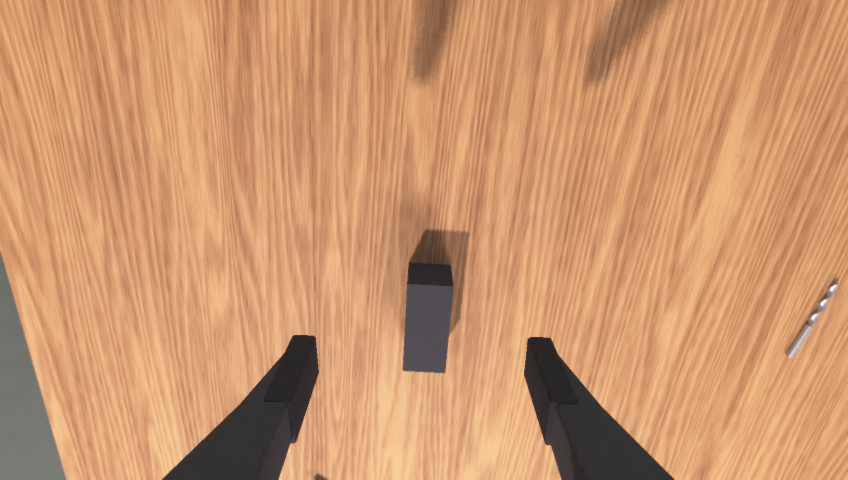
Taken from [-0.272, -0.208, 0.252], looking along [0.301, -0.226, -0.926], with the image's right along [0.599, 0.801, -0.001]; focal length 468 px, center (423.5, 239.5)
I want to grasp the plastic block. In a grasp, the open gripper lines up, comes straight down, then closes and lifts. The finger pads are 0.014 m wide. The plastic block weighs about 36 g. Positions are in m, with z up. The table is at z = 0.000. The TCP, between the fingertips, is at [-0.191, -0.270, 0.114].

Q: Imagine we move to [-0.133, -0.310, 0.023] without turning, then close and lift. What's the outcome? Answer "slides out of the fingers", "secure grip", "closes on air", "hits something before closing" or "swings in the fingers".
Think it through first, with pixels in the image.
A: Open fingertips: [364, 362] and [489, 363]
Their height above the table: 0.023 m
Way in: clear.
The fingers overlap it by 0.005 m from their tips.
Width at the pads: 0.024 m
Once gripped, the pads press on it head-on.
Weight: about 36 g
Center of mass: [426, 317], 0.025 m horizontally from the middle of where it's gripped
The pads can hold that.
Answer: secure grip
